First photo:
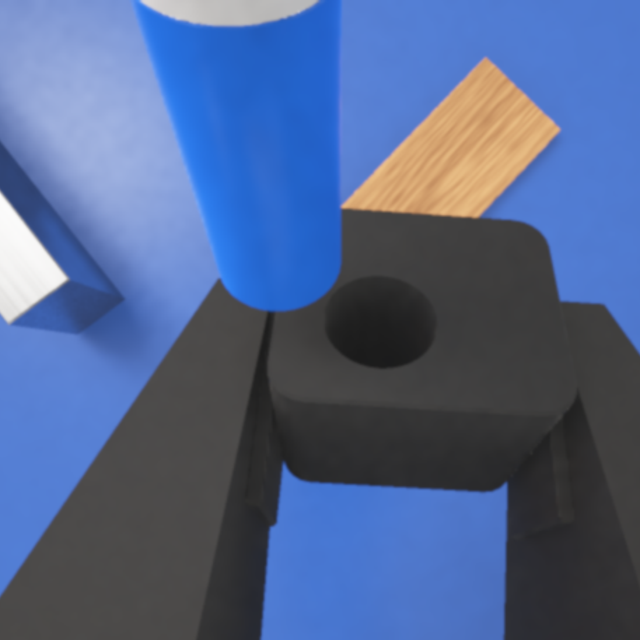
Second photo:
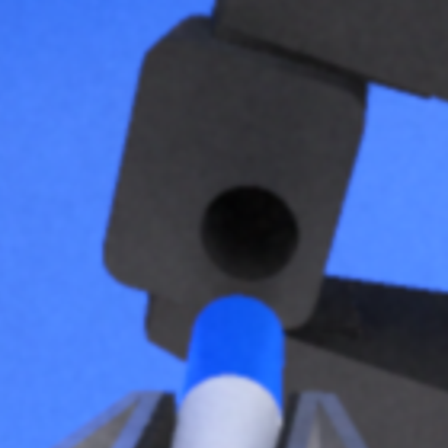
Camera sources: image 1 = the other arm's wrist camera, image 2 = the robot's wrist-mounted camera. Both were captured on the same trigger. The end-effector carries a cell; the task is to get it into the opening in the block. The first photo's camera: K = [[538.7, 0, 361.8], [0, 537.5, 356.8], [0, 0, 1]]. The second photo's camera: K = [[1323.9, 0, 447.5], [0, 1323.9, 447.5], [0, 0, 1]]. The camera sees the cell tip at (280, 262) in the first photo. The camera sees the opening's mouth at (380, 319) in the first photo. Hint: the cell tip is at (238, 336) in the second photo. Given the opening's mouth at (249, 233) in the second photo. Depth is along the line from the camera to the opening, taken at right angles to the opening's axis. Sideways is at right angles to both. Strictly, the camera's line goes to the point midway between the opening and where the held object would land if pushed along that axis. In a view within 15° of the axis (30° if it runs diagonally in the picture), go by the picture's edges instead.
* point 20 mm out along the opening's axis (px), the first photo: (403, 159)
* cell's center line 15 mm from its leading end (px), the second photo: (233, 389)
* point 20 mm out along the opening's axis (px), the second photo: (231, 283)
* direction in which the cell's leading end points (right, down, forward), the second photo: [-0.10, -0.45, 0.89]
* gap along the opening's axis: 10.0 mm
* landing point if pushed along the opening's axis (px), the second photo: (246, 309)
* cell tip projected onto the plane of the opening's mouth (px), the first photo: (287, 329)

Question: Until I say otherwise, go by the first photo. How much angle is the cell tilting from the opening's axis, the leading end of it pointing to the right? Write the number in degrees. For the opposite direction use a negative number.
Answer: 1.1

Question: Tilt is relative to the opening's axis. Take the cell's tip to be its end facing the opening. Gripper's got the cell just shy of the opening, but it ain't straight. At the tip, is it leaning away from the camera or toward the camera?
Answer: Away

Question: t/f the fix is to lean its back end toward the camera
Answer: false

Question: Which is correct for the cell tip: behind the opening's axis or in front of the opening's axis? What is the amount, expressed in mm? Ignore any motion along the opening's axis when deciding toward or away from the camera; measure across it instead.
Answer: 1.5 mm in front

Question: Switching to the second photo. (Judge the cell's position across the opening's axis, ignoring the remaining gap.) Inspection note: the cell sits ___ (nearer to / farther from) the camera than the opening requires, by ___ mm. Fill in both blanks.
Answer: Farther from, 9.4 mm
